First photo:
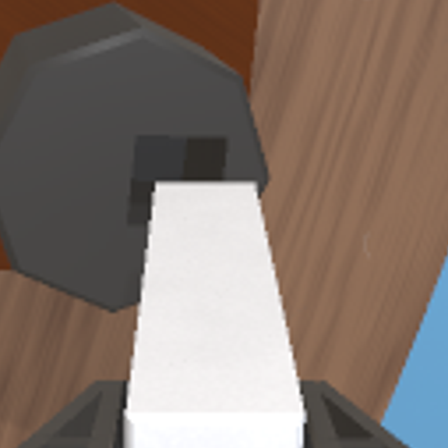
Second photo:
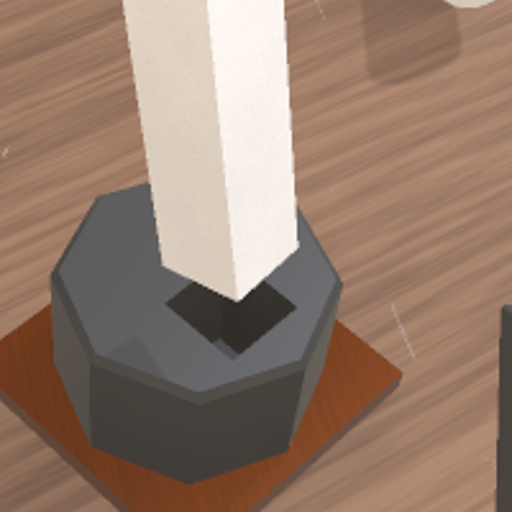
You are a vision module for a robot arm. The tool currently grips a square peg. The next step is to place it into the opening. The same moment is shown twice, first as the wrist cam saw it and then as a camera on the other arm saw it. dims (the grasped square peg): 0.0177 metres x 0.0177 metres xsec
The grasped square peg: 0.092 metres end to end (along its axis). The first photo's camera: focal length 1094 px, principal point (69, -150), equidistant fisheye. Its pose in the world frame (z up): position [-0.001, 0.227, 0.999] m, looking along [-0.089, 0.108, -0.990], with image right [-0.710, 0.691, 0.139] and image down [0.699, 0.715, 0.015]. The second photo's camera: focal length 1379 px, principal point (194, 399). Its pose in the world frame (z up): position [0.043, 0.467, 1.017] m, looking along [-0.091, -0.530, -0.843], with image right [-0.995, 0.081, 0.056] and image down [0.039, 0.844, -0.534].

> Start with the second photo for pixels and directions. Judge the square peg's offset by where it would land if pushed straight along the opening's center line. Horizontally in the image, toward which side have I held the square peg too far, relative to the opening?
The left.
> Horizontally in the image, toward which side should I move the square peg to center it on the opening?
The right.
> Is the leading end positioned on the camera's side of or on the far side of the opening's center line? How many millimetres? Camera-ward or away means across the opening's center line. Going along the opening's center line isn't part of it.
Camera's side, 3.1 mm
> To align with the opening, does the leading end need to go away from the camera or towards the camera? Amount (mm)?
Away, 3.1 mm
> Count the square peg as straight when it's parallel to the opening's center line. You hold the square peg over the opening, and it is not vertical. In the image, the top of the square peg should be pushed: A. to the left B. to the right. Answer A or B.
B
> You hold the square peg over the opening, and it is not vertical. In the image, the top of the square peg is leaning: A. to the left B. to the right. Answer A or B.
A
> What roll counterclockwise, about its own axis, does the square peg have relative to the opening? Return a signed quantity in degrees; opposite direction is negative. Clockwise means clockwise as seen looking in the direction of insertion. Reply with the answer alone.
5
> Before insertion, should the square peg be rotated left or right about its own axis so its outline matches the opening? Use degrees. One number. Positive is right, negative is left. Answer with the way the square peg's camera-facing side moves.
-5
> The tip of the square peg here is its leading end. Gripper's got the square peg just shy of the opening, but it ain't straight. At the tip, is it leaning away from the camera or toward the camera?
Toward
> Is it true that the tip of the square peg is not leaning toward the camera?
No
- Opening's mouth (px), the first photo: (177, 182)
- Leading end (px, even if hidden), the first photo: (203, 228)
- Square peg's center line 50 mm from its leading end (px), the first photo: (207, 336)
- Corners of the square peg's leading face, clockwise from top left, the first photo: (159, 185), (250, 186), (247, 270), (158, 270)
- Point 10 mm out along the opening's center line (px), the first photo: (190, 198)
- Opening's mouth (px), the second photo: (231, 305)
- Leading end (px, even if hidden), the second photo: (230, 260)
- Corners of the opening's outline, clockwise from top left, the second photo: (164, 303), (229, 252), (297, 307), (232, 360)
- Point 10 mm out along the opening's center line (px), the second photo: (235, 274)
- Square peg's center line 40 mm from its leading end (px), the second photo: (211, 72)
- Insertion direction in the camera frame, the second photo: [-0.06, 0.53, 0.84]
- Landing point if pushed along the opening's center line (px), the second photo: (223, 317)
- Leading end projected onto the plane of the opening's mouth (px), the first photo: (180, 197)
